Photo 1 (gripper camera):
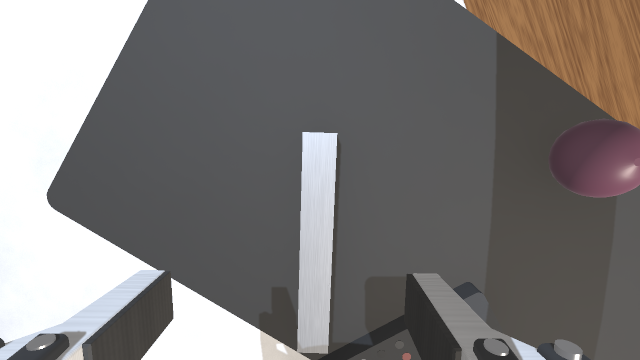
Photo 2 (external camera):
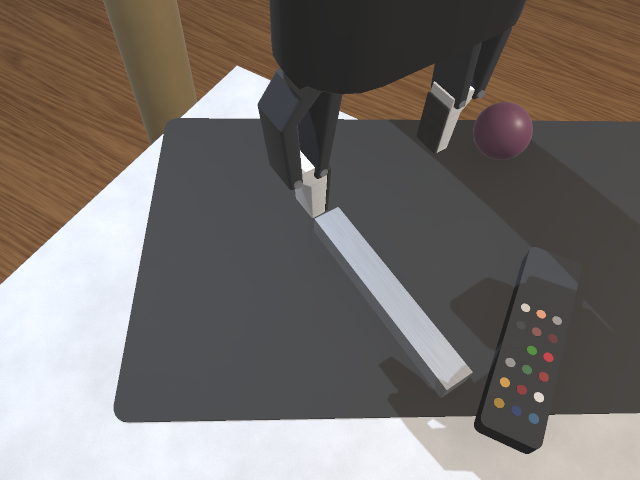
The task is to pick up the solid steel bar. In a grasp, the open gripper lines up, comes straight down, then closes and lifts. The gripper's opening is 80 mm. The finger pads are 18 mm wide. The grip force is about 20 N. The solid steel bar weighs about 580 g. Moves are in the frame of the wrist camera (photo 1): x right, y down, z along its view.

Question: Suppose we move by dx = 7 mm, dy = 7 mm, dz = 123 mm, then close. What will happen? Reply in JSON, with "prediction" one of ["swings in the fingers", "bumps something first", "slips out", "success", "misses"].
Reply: {"prediction": "success"}

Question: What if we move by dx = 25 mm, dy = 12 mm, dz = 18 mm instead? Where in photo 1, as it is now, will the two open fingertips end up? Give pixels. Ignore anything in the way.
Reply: [255, 306] and [452, 308]

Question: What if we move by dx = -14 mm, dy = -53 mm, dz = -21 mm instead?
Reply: [84, 130] and [375, 134]

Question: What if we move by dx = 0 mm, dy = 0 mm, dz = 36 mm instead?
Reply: [210, 265] and [382, 267]

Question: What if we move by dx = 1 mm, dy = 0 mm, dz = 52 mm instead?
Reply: [223, 256] and [377, 257]
